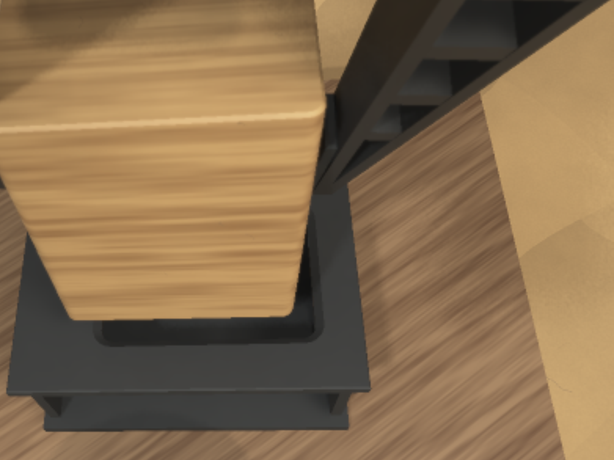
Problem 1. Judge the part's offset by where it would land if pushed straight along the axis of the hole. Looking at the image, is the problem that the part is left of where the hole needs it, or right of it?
It's left of it.
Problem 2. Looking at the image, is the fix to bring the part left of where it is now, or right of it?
The fix is to bring it right.
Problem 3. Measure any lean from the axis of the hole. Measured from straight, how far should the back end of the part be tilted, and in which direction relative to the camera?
3°, toward the camera
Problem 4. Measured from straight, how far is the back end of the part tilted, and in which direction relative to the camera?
3°, away from the camera
